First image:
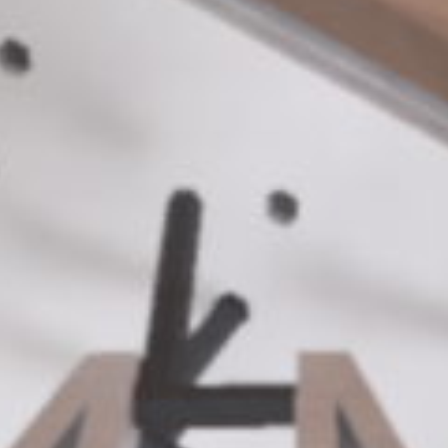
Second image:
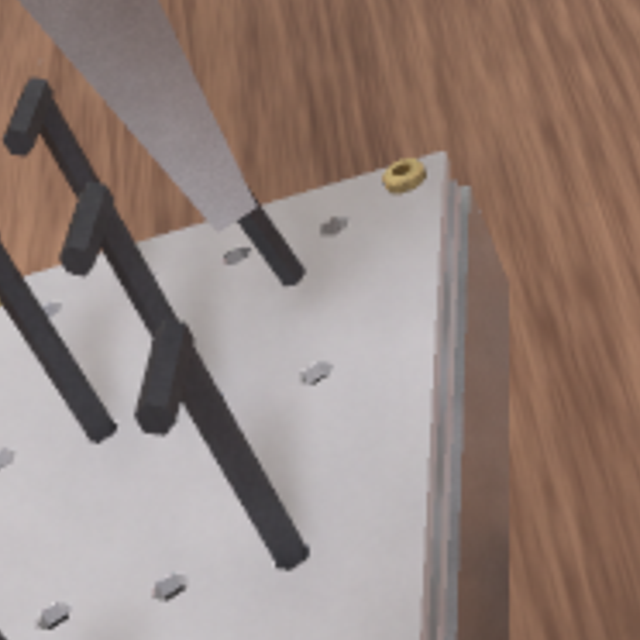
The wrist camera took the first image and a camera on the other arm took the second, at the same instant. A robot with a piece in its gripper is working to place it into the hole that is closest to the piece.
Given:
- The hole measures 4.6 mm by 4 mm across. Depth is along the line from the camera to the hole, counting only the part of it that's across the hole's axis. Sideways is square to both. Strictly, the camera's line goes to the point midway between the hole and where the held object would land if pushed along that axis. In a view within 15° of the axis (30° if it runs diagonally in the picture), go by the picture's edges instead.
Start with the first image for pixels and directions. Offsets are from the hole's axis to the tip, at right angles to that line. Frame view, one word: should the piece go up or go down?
down
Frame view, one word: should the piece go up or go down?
down
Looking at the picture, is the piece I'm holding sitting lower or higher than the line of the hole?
higher
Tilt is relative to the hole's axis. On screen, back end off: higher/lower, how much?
Lower, 9°
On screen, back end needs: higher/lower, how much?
Higher, 9°
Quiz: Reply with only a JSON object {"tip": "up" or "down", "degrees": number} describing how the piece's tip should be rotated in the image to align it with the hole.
{"tip": "down", "degrees": 9}
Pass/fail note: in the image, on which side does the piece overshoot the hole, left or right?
Left
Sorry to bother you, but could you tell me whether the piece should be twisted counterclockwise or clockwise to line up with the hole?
Clockwise
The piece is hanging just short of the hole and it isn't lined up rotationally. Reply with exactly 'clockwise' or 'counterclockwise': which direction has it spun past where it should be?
counterclockwise
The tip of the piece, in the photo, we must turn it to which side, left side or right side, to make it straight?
right
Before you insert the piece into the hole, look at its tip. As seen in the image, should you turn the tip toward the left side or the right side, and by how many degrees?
The right side, 18 degrees
